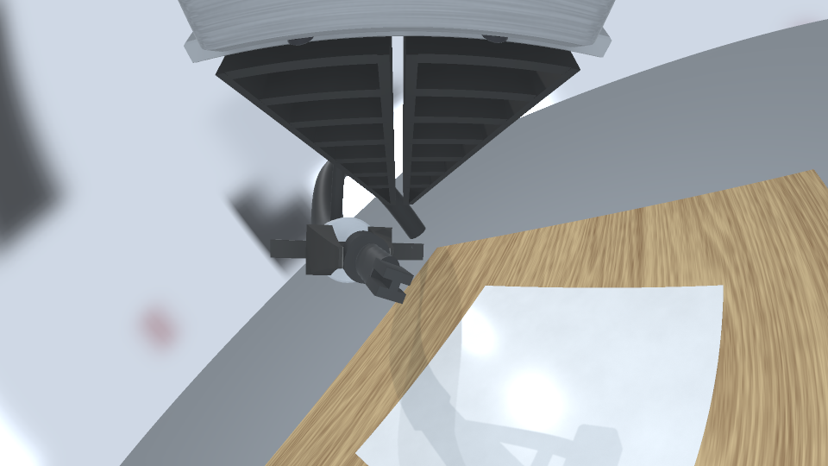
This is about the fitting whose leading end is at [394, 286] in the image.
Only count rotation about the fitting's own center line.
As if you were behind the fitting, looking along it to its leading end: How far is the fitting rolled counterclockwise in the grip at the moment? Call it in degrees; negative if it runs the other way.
19
